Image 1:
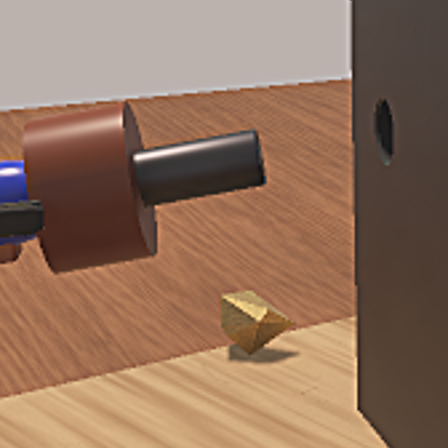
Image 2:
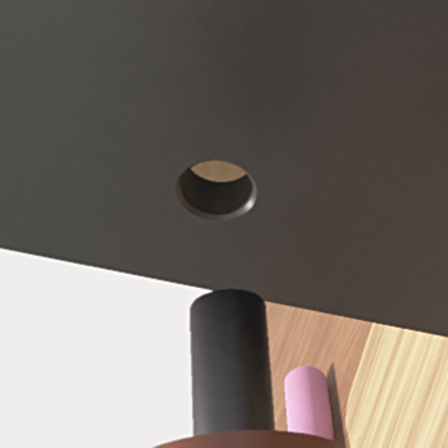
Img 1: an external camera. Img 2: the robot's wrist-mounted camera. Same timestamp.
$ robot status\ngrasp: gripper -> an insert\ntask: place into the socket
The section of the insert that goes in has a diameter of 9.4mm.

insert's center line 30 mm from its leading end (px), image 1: (81, 190)
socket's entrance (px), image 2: (216, 191)
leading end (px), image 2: (227, 305)

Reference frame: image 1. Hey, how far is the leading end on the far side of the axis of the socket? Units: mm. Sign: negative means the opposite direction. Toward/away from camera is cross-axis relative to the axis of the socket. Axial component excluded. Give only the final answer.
0

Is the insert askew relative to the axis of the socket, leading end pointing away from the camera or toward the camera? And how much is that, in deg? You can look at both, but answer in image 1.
toward, 16 degrees
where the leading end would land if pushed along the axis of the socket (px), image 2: (236, 189)
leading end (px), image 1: (261, 156)
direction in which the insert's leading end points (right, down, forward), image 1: [0.98, -0.18, -0.07]

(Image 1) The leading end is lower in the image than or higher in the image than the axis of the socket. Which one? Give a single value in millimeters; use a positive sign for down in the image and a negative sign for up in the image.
3
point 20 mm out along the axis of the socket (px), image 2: (206, 300)
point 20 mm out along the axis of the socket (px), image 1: (265, 139)
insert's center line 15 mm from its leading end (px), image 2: (233, 425)
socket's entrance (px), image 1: (384, 130)
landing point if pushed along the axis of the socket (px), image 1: (386, 147)
